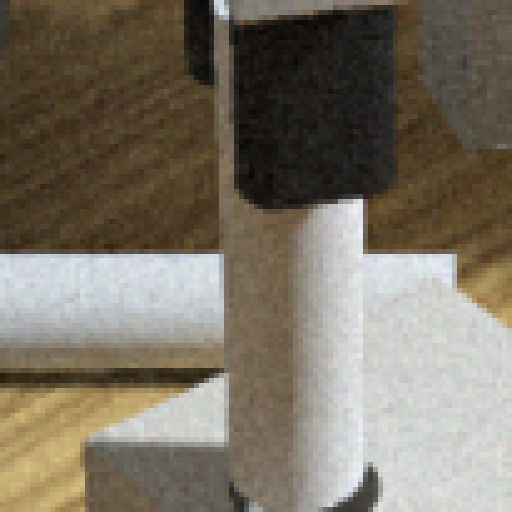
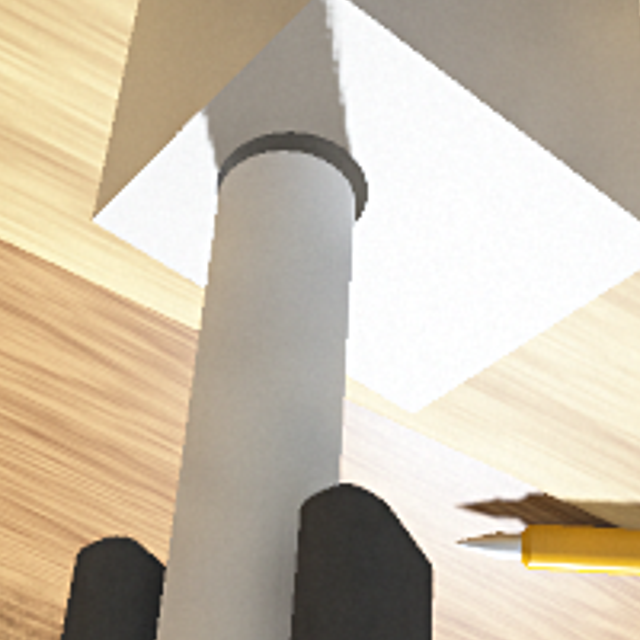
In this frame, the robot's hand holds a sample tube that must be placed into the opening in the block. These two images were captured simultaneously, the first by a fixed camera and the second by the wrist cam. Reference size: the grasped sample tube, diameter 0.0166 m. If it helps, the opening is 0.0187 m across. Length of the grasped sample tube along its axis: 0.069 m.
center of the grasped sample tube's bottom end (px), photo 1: (296, 475)
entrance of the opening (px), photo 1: (304, 488)
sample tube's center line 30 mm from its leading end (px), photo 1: (292, 277)
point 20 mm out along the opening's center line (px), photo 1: (302, 358)
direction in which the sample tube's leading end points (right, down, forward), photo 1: [-0.04, 0.76, 0.65]
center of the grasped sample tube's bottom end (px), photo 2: (286, 198)
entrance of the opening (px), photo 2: (291, 192)
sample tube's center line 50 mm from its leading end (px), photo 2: (253, 544)
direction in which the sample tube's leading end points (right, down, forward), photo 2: [0.11, -0.81, 0.58]
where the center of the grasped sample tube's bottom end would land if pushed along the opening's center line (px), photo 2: (287, 186)
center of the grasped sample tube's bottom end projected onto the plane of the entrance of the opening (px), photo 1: (296, 489)
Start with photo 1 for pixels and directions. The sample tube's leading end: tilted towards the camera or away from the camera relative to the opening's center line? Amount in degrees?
0 deg
